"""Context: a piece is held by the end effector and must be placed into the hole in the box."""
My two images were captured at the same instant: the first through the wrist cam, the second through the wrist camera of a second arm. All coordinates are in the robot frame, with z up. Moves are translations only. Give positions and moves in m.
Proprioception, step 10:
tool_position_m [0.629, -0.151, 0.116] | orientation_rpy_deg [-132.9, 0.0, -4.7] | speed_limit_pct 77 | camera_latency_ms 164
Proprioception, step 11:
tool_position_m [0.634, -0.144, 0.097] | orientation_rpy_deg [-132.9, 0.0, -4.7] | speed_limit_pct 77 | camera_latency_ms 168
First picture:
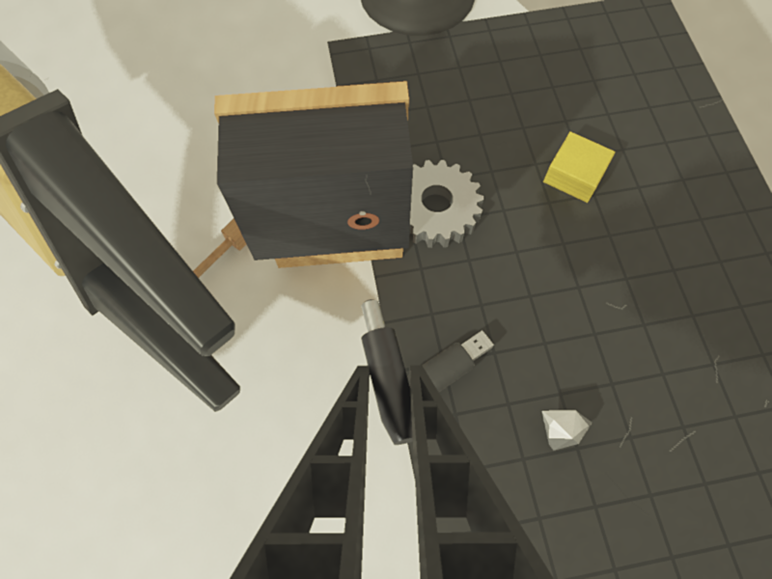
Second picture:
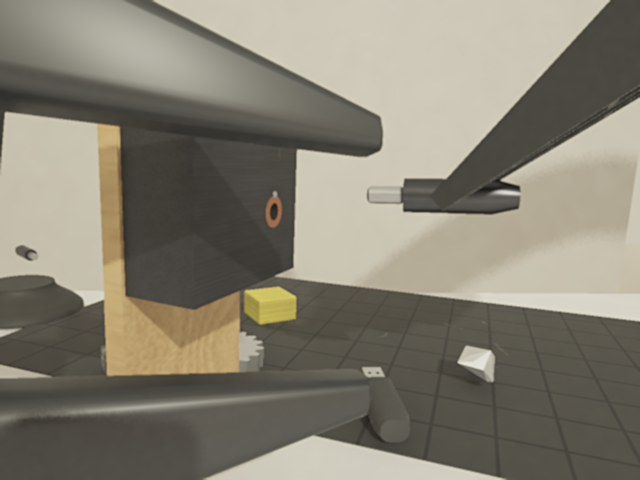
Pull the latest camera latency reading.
168 ms
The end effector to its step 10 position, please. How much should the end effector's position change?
[-0.005, -0.007, 0.019]
